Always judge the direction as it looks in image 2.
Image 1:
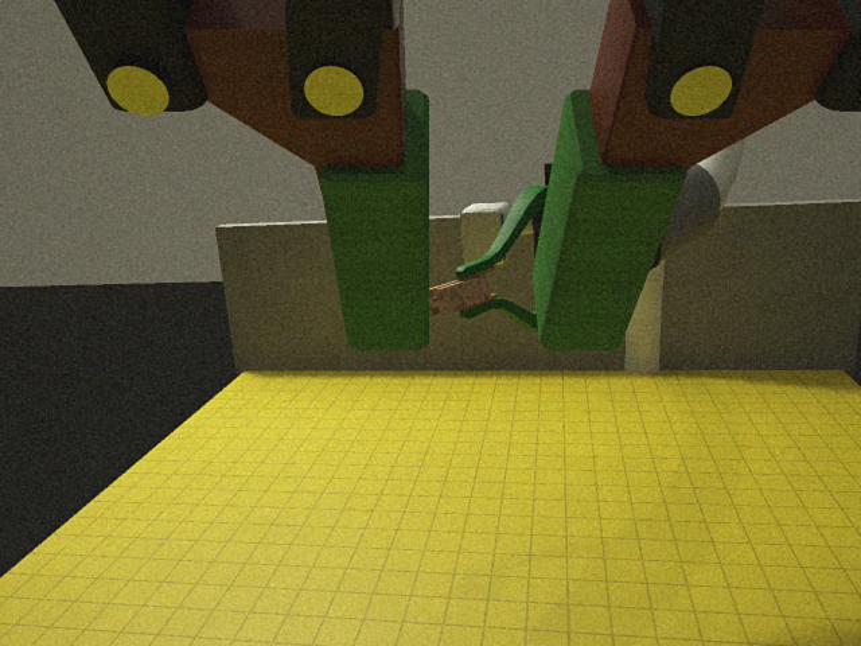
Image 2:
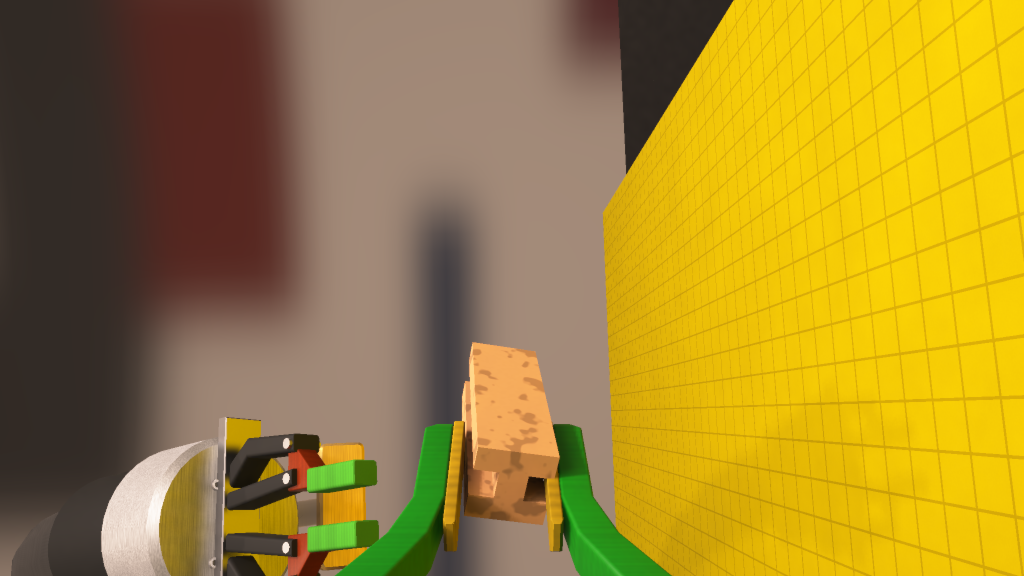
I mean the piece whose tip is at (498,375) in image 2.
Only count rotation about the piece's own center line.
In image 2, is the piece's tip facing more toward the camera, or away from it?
away

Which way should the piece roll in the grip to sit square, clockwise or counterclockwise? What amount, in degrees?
counterclockwise, 11°

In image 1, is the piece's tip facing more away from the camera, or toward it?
toward
